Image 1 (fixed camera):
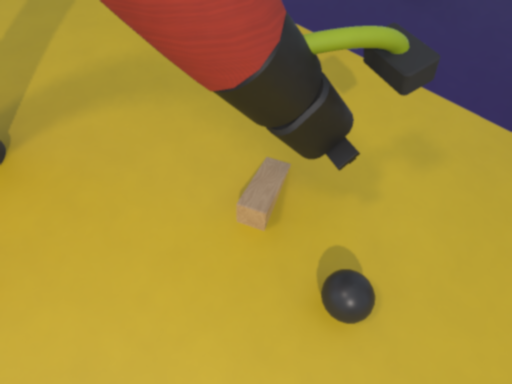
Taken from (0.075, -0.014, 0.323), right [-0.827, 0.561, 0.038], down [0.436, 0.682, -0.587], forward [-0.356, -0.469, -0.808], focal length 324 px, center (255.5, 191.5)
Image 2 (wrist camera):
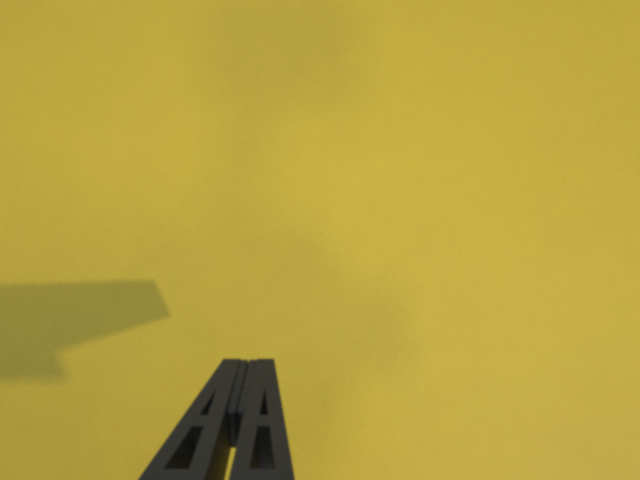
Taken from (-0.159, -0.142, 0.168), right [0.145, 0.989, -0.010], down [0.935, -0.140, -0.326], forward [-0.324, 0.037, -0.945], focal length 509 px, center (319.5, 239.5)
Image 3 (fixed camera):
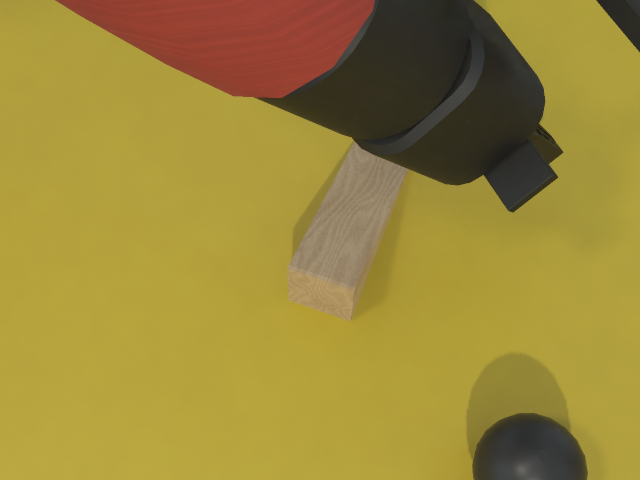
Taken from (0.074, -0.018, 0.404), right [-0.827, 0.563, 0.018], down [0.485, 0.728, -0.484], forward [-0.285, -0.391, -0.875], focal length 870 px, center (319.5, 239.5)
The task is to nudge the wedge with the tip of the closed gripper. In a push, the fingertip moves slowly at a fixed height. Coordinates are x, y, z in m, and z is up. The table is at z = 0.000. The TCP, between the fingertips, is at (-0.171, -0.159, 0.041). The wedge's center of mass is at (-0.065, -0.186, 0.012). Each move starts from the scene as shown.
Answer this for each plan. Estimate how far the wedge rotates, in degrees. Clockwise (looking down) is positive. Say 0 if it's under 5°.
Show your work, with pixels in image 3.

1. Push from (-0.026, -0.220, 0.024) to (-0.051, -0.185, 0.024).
Center of mass: (344, 238)
Path: (244, 215) to (326, 242)
Looking along the push, its line passes 0.012 m right of the center of mass.
Pushing on the right turns it counterclockwise.
Answer: -15

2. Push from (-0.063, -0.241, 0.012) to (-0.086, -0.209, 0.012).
Center of mass: (344, 238)
Path: (284, 165) to (353, 187)
Looking along the push, its line passes 0.031 m left of the center of mass.
Pushing on the left turns it clockwise.
Answer: 17

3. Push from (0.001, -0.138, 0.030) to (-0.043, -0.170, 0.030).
Center of mass: (344, 238)
Path: (288, 367) to (328, 268)
Looking along the push, its line passes 0.001 m right of the center of mass.
That leaves almost no lever to turn it.
Answer: 0

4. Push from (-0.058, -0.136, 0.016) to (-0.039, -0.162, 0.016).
Center of mass: (344, 238)
Path: (392, 316) to (331, 295)
Looking along the push, its line passes 0.035 m left of the center of mass.
Pushing on the left turns it clockwise.
Answer: 24

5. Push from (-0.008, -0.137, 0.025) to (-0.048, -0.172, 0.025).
Center of mass: (344, 238)
Path: (307, 361) to (335, 264)
The line of the push goes through the center of mass.
That leaves almost no lever to turn it.
Answer: 0
